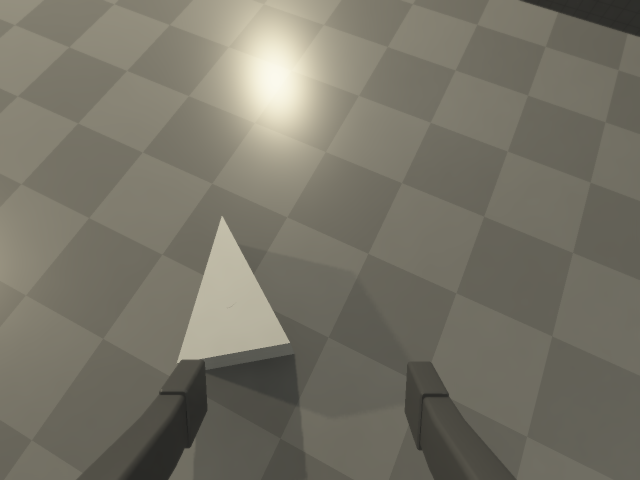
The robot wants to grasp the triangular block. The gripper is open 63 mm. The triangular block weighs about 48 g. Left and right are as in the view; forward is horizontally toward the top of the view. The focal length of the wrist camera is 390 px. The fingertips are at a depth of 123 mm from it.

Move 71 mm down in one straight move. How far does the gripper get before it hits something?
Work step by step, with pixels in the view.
Path of the gripper's tip: [306, 386] to [310, 394]
Height above the table: 70 mm to 0 mm
After 66 mm, a finger hits the table at [229, 410].
Answer: About 66 mm

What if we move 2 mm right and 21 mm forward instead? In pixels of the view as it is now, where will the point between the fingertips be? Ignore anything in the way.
[313, 321]

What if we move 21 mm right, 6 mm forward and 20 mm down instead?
[365, 371]
